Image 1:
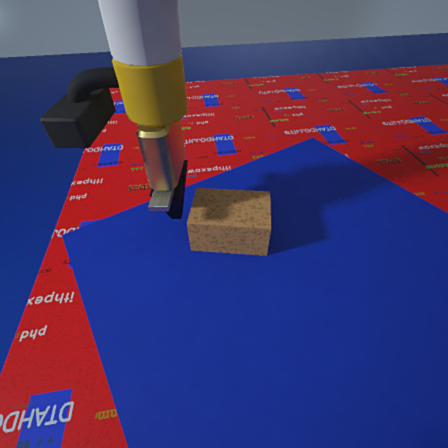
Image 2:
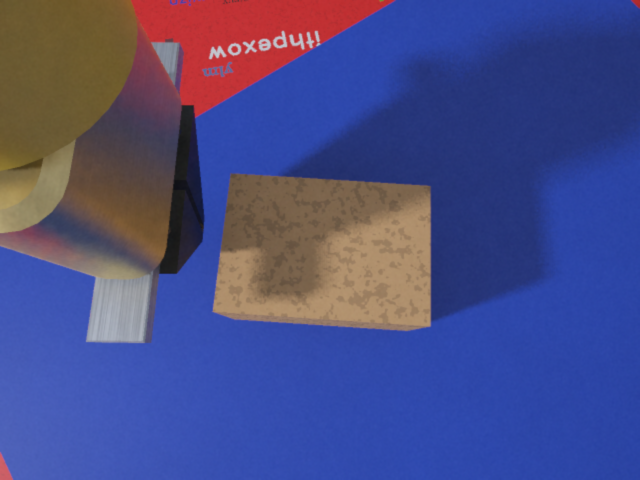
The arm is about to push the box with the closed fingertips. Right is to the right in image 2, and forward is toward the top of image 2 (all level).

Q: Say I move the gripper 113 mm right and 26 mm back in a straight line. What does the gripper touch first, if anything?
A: The box
